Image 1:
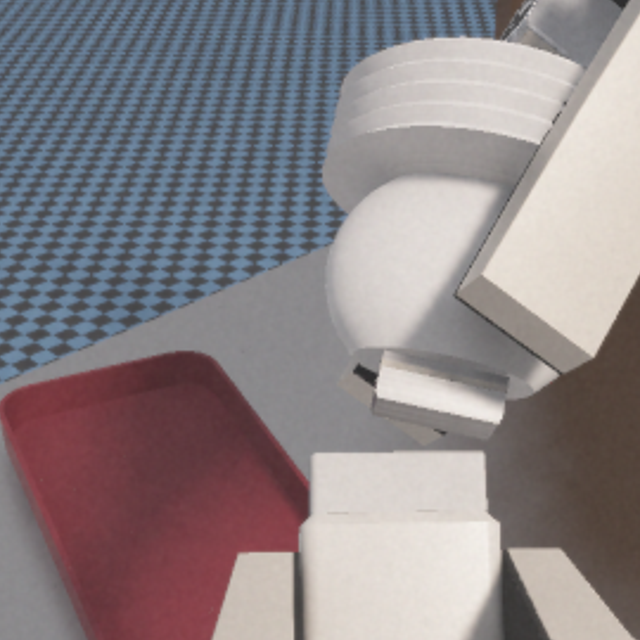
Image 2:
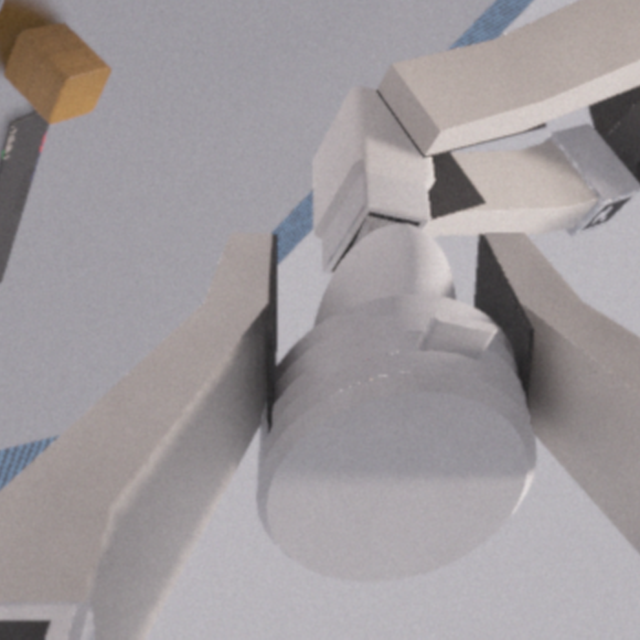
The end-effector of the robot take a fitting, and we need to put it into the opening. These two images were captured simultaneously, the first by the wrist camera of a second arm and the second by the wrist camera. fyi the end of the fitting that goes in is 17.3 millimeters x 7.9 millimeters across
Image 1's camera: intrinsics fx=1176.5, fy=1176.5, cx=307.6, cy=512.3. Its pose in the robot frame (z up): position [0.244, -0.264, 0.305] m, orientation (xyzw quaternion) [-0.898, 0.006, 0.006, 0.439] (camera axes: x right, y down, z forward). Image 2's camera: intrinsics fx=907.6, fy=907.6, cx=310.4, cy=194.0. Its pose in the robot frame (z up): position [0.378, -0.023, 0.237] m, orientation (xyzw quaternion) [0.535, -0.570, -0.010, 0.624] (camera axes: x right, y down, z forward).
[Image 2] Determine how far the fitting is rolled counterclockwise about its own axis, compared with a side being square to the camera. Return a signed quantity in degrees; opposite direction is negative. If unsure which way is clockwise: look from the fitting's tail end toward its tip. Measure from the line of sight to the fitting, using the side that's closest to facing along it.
-24
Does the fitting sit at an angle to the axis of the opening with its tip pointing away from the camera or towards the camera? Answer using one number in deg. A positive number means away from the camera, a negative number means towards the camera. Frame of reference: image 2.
14
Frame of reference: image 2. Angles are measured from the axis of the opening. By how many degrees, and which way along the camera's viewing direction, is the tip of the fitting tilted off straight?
14° away from the camera
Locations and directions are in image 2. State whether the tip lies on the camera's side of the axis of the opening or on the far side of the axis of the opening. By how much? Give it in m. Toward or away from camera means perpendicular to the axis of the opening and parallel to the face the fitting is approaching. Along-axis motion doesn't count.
Camera's side, 0.007 m
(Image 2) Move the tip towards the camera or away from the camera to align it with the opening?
Away
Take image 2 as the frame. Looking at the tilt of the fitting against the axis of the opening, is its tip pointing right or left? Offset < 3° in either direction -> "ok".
ok
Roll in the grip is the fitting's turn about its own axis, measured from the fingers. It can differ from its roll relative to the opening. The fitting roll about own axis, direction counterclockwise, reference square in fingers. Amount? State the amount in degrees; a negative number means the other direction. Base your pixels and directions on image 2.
-17
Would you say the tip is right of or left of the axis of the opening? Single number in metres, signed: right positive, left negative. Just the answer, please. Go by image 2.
-0.001
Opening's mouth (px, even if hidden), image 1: (393, 462)
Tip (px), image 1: (433, 419)
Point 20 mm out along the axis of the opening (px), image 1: (389, 318)
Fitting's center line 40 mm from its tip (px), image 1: (483, 165)
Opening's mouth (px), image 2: (374, 247)
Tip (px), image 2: (371, 256)
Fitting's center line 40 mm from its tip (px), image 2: (389, 443)
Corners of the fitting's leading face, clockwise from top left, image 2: (367, 215), (408, 225), (375, 294), (336, 284)
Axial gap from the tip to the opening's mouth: 0.007 m
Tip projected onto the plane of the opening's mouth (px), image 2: (369, 225)
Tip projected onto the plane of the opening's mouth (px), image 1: (435, 467)
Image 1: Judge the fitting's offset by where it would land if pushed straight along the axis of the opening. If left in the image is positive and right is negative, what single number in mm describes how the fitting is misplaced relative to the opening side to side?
-6 mm
